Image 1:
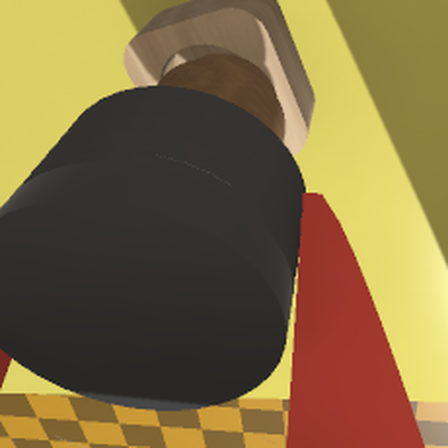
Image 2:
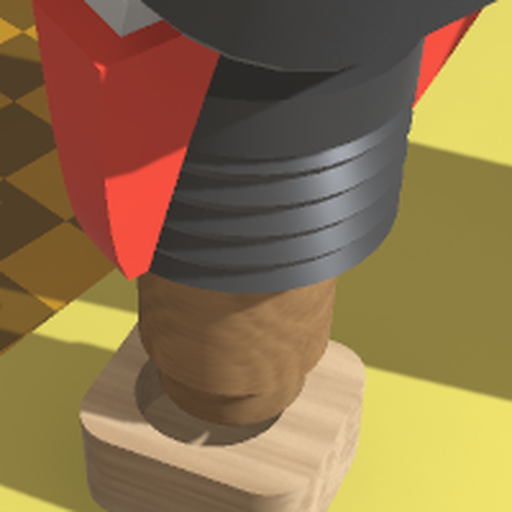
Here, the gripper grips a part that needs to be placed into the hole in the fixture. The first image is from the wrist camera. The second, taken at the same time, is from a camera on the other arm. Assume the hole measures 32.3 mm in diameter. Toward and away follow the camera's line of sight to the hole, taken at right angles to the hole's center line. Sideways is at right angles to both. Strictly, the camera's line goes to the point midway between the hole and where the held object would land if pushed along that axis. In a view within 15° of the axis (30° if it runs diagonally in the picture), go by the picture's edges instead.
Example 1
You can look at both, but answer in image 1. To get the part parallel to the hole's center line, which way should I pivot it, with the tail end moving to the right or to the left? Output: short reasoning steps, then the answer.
Leading end at (228, 98)
50 mm back along its center line: (183, 199)
If it were straight, that would be at (178, 196)
The difference has a component of 6.0 px to the right
At about 4.38 px/mm, that's 6.0 / 4.38 = 1.4 mm
Its tail end leans asin(1.4 / 50) = 2° that way, so its leading end points to the left
Answer: left

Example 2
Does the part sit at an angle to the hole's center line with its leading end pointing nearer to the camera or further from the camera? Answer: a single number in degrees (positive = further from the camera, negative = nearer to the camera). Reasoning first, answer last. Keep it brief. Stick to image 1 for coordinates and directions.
If it were straight, the part would be seen about 31° from end-on
It's seen about 31° from end-on
Its tail end leans 31 - 31 = 0°
Answer: 0

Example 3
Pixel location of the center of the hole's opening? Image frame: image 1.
(212, 93)

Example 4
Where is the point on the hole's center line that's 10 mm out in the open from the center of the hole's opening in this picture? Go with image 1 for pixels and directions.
(203, 109)

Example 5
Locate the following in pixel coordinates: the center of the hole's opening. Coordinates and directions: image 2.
(211, 389)

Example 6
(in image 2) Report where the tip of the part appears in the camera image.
(231, 374)

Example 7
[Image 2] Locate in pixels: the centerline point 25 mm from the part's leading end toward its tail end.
(236, 283)

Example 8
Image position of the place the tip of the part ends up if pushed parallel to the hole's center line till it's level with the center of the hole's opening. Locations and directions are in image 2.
(231, 378)

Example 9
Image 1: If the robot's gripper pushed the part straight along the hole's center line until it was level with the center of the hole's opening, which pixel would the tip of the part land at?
(229, 96)

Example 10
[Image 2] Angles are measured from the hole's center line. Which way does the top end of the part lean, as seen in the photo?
Right

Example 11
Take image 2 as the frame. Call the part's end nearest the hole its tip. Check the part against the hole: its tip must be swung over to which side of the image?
Right
